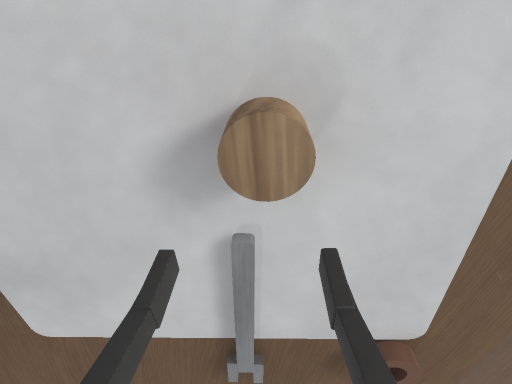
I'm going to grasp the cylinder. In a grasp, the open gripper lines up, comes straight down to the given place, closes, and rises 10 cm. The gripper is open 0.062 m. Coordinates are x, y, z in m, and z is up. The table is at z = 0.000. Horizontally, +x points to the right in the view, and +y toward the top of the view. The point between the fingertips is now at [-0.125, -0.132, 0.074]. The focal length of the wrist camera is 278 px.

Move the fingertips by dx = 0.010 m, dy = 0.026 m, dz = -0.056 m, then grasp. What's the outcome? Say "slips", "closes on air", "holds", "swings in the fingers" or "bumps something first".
holds

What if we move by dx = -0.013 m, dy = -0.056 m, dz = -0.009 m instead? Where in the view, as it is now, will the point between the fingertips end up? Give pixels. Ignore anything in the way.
[227, 317]

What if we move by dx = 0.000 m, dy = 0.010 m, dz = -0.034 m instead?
[250, 197]

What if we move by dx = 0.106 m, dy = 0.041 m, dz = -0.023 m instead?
[503, 154]

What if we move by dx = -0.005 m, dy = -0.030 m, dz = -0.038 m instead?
[243, 248]

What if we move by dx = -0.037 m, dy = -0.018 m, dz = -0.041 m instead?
[189, 228]

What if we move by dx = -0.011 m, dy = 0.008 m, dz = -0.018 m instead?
[225, 219]

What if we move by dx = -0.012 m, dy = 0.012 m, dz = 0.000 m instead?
[218, 238]
